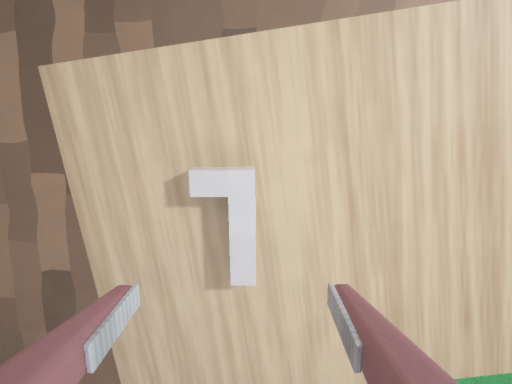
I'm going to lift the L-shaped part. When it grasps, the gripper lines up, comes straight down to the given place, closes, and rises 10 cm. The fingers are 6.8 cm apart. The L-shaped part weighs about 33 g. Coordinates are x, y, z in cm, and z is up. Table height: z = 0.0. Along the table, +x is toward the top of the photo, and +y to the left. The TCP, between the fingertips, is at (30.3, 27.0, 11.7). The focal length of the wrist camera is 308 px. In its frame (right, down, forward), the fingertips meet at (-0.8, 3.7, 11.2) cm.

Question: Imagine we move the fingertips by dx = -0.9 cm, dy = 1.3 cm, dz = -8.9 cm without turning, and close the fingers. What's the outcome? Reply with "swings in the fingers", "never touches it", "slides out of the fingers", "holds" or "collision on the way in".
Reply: never touches it

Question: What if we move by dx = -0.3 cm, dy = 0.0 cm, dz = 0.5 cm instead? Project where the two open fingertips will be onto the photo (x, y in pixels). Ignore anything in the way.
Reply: (135, 308) and (329, 308)

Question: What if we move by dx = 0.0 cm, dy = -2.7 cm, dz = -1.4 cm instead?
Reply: (218, 276) and (385, 275)

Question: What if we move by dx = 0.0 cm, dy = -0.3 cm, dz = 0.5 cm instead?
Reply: (141, 301) and (338, 300)

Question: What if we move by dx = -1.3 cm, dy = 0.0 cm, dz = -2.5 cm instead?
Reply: (163, 290) and (313, 289)
